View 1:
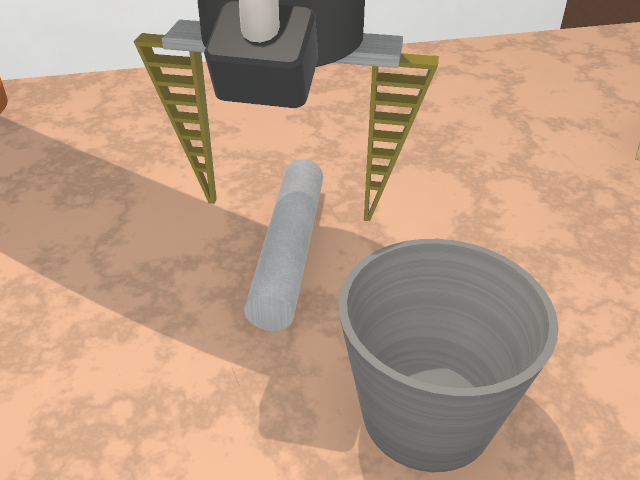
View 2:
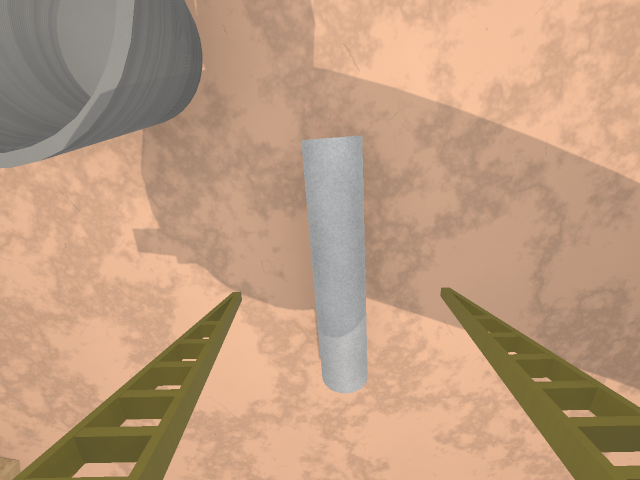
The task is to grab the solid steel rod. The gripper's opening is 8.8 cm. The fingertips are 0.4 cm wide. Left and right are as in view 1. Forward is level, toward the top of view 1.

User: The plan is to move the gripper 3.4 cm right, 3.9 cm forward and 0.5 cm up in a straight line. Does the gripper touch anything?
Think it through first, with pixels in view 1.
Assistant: Path of the gripper's tip: (288, 210) to (345, 165)
Height above the table: 3.2 cm to 3.7 cm
Nothing is in the way.
Answer: No
